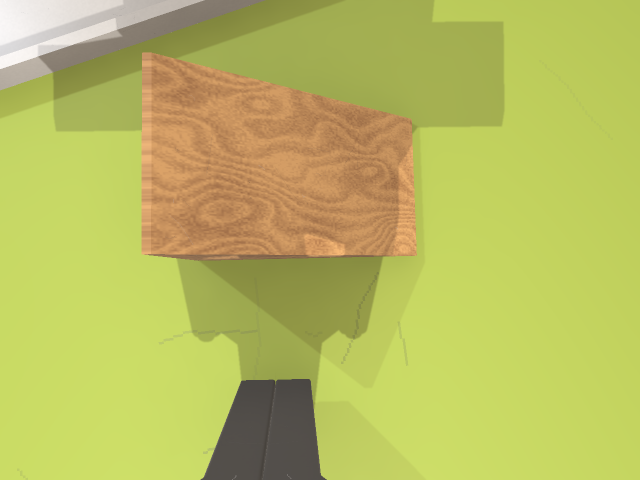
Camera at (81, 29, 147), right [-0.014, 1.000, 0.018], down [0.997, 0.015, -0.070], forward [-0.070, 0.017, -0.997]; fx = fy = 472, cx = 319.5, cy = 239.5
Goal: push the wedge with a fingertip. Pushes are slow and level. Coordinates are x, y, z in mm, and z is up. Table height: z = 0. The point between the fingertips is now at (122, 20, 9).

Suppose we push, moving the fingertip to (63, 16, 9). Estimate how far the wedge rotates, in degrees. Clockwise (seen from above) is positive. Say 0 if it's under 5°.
0

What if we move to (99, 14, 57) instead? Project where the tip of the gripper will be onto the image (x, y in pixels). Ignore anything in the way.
(229, 370)
